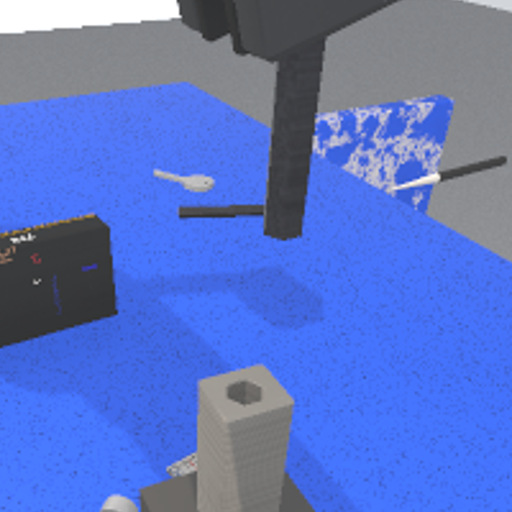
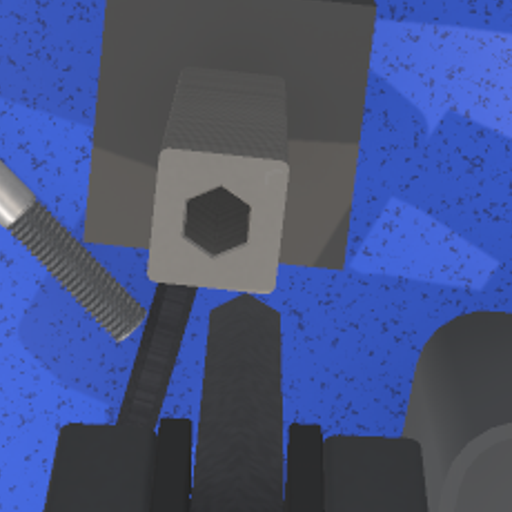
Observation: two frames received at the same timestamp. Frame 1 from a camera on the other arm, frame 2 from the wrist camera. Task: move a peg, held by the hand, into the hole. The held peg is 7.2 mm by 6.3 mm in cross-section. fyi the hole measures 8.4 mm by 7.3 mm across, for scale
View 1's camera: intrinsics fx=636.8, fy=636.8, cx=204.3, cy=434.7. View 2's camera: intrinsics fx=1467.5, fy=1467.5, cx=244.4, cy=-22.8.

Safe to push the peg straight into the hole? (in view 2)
No. Twist the peg 4.0° clockwise, as seen from its rear end. Shift the peg 3.5 mm to the left and 2.8 mm further from the camera. Then slide it straight in.
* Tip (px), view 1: (282, 230)
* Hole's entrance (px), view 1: (245, 391)
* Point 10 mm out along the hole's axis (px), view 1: (248, 352)
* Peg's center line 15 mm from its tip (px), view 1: (291, 137)
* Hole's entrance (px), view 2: (217, 221)
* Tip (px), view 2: (244, 330)
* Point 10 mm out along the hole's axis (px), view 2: (214, 252)
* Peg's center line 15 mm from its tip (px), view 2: (241, 407)
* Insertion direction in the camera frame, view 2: [0.02, -0.17, 0.99]
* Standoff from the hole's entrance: 36.3 mm
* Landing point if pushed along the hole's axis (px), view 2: (249, 200)
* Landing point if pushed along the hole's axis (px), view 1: (265, 397)
